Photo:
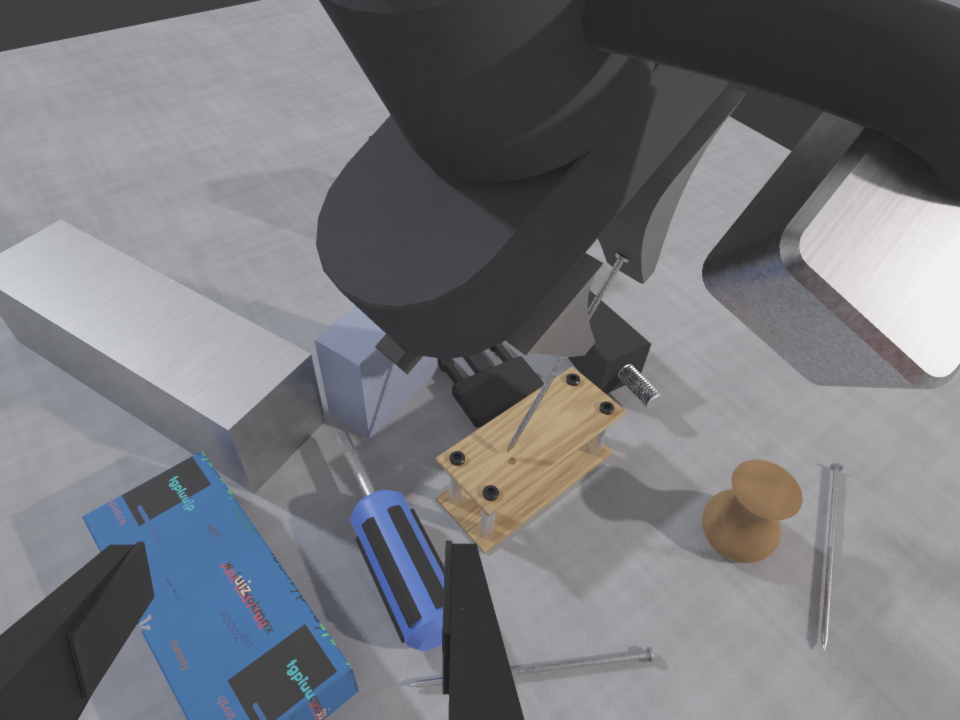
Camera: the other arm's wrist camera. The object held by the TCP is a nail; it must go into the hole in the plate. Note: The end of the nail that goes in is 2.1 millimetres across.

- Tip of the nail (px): [506, 453]
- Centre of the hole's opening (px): [511, 461]
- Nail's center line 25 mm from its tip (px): [540, 396]
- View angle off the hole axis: 34°
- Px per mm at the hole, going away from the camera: 2.4
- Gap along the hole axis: 1.9 mm
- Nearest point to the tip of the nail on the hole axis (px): [512, 458]
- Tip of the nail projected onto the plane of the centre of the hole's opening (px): [506, 456]
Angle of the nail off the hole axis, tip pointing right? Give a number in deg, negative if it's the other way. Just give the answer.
-20
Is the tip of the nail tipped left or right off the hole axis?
Left
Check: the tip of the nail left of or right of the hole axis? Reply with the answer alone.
Left
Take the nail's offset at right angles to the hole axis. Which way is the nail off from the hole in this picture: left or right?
left
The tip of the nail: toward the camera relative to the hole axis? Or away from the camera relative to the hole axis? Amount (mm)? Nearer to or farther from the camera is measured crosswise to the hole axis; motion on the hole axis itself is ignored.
1.7 mm away
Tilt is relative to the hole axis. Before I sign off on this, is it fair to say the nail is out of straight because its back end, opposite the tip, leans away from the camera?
Yes
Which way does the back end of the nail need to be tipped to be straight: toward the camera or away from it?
The back end needs to be tipped toward the camera.
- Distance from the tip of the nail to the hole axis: 2.7 mm
